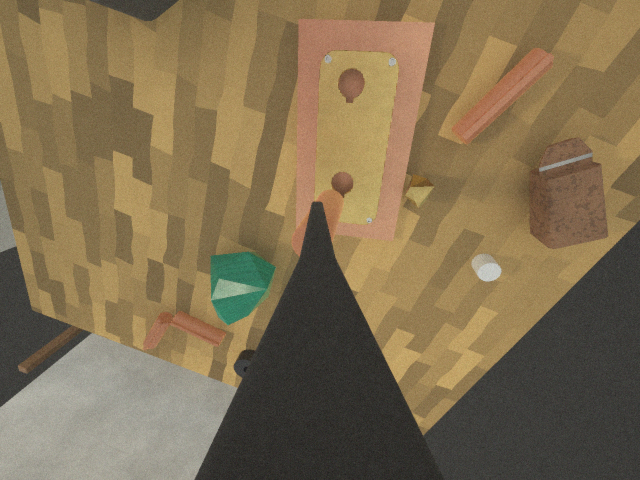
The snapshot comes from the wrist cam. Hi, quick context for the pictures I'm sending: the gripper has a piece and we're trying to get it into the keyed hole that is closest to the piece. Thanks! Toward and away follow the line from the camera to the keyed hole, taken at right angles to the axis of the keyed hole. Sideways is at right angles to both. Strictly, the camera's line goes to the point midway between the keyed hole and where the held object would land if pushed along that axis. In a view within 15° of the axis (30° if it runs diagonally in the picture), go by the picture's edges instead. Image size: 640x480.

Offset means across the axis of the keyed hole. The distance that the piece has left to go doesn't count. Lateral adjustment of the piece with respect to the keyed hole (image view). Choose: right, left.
Right
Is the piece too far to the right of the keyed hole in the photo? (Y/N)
N
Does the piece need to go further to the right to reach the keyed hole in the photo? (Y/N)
Y
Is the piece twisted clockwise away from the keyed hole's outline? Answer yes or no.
Yes
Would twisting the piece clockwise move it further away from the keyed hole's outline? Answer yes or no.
Yes
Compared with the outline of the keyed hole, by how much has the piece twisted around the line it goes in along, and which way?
Clockwise, 13.2°.
